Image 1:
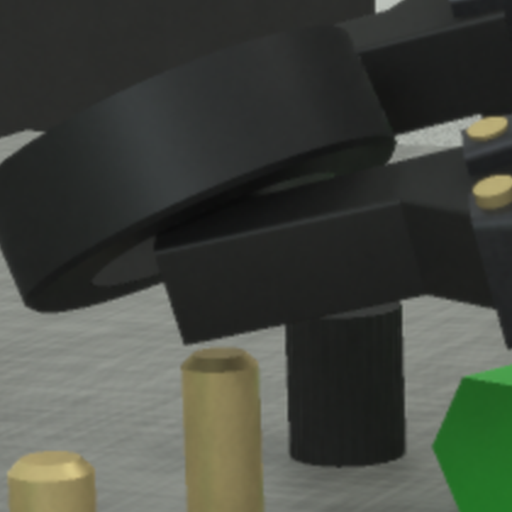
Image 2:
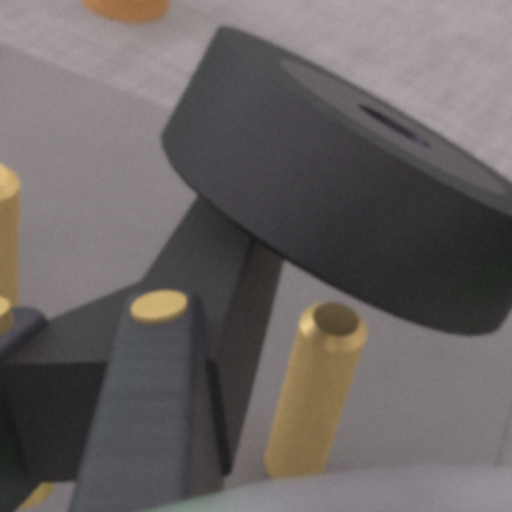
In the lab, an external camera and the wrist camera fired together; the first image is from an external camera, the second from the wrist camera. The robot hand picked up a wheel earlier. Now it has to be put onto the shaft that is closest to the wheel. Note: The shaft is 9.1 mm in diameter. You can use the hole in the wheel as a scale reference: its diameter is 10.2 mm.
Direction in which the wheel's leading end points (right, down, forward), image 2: [-0.50, 0.85, 0.17]
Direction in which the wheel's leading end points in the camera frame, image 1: [0.39, 0.91, -0.13]
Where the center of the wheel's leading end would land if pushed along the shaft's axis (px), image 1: (218, 358)
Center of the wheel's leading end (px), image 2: (334, 228)
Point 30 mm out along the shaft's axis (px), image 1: (209, 98)
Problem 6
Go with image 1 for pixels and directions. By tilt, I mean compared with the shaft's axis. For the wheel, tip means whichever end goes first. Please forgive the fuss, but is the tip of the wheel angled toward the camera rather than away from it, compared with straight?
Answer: Yes
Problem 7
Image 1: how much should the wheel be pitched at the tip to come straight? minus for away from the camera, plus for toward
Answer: -20°
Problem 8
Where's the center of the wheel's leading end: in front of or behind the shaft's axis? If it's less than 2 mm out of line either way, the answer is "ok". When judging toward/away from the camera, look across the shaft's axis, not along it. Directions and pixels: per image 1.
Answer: In front
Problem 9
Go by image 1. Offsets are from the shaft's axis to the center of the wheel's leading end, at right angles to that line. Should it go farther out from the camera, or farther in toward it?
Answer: Farther out from the camera, 3.3 mm.
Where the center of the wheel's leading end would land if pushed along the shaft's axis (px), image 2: (311, 314)
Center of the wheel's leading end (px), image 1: (213, 230)
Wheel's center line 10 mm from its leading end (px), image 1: (178, 152)
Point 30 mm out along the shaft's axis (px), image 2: (389, 134)
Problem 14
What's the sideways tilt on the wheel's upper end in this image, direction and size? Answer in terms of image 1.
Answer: Left, 21°
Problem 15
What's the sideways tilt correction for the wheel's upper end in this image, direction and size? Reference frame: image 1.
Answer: Right, 21°
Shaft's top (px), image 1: (219, 352)
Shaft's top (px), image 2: (336, 319)
